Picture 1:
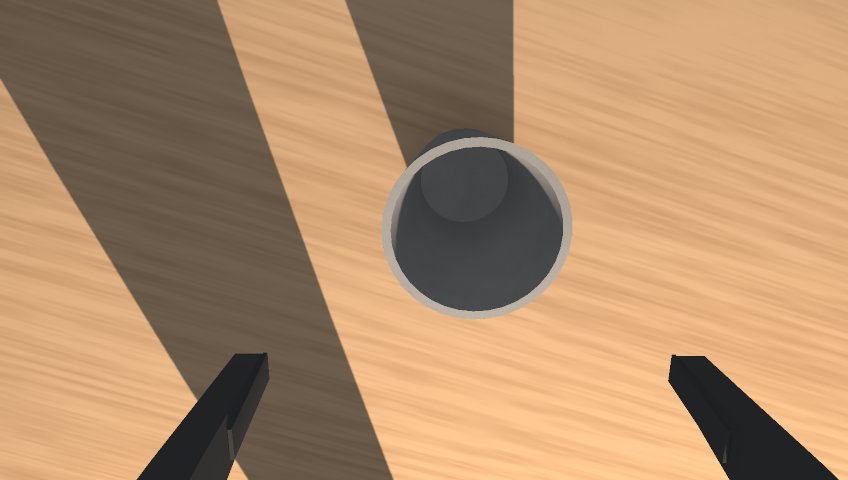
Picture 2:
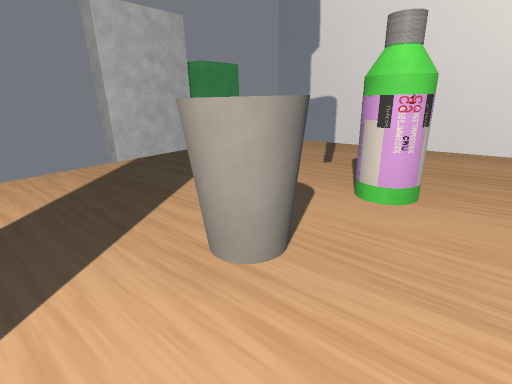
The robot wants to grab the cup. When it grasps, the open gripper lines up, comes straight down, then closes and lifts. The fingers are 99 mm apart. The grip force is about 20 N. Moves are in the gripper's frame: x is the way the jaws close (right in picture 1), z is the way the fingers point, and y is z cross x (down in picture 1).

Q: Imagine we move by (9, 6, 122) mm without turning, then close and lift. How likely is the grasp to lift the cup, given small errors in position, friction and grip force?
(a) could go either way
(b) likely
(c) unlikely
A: b

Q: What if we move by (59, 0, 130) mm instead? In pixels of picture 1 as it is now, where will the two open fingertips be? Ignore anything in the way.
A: (471, 217) and (701, 219)

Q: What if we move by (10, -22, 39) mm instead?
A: (327, 231) and (666, 233)

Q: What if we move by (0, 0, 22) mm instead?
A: (285, 327) and (642, 329)

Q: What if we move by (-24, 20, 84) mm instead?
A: (258, 303) and (522, 304)

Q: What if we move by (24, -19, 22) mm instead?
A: (372, 262) and (739, 264)

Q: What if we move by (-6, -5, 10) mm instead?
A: (253, 328) and (635, 330)
